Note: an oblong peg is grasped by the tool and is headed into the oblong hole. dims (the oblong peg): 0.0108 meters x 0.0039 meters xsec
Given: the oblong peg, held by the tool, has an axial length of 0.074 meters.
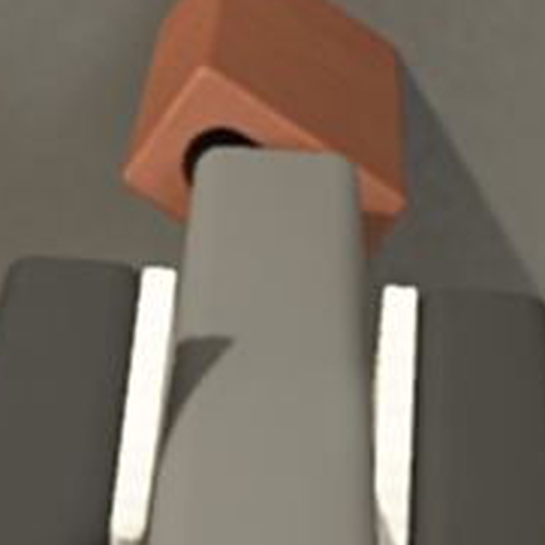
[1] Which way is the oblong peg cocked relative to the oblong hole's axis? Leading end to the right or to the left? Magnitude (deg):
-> 1° left
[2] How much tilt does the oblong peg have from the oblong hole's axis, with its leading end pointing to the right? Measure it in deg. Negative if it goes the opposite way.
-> -1
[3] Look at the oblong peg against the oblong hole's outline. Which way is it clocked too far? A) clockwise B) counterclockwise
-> B
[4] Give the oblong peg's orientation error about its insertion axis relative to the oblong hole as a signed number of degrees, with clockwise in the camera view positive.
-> -30°
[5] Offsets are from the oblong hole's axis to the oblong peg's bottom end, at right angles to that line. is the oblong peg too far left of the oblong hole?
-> no
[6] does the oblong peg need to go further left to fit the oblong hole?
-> yes
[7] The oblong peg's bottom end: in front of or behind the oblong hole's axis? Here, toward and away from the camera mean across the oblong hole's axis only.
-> in front
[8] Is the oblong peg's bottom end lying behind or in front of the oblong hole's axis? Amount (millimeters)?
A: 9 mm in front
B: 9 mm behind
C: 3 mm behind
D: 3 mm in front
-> D
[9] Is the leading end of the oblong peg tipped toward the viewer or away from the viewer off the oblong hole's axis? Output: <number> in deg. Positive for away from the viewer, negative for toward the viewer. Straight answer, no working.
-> 0
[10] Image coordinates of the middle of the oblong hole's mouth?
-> (264, 193)
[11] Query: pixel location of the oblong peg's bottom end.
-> (277, 179)
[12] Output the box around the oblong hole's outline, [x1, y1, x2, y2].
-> [181, 127, 346, 259]
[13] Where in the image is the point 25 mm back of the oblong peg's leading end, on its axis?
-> (273, 308)
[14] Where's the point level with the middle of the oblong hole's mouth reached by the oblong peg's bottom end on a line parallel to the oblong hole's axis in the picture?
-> (279, 158)
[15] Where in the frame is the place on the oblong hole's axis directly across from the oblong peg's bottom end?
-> (262, 215)
